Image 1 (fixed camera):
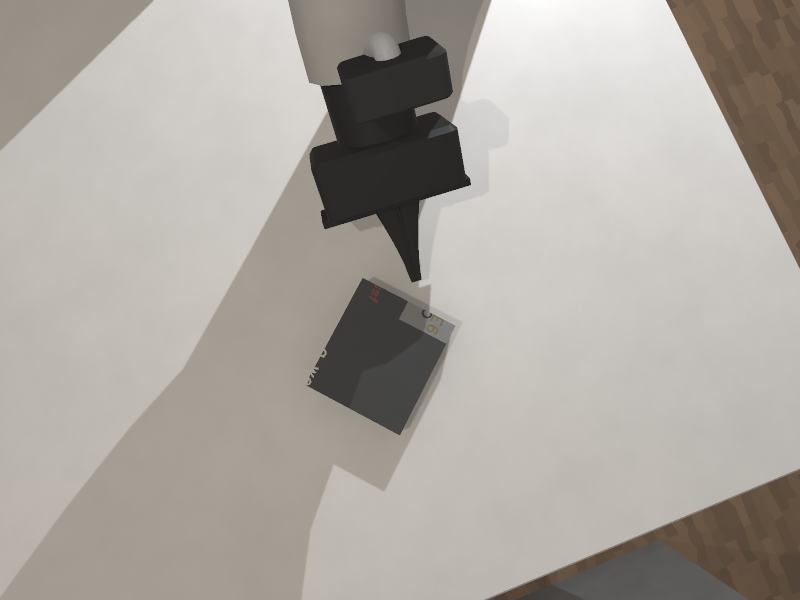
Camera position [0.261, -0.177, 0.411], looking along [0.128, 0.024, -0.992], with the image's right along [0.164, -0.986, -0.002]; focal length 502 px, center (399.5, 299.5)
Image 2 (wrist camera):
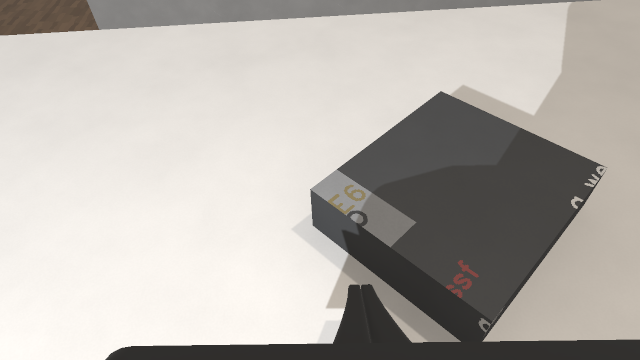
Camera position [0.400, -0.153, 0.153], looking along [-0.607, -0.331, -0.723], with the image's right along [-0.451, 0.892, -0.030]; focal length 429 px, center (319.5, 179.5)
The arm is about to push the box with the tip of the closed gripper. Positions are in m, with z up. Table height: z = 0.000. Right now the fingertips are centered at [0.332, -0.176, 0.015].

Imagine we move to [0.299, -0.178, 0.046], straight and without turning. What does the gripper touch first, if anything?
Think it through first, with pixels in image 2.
Path of the gripper's tip: [360, 307] to [396, 179]
Height above the table: 0.015 m to 0.046 m
Nothing is in the way.
Answer: Nothing
